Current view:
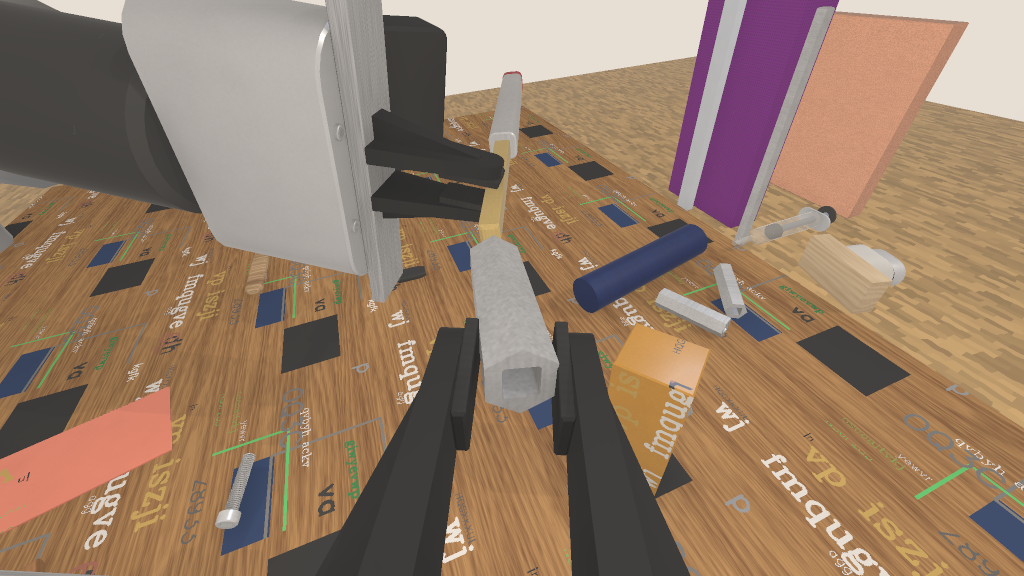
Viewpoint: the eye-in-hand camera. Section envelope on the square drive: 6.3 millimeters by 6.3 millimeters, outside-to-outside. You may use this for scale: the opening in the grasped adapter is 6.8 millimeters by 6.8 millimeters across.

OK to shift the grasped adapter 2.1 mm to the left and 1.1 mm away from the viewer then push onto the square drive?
Not yet. Tilt the grasped adapter's back end 9° to the left and 11° away from the viewer, pivoting on its leading end. Turn it 6° anticlockwise, as seen from its back end. Then make that move, and slide it straight on.
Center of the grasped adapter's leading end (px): x=493, y=259
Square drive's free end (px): x=489, y=235
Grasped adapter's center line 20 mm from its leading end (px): x=502, y=298
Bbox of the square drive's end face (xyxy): [479, 227, 499, 243]
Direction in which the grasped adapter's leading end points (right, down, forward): [-0.14, -0.50, 0.85]
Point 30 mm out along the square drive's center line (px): x=479, y=303
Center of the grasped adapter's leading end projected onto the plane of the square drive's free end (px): x=497, y=233
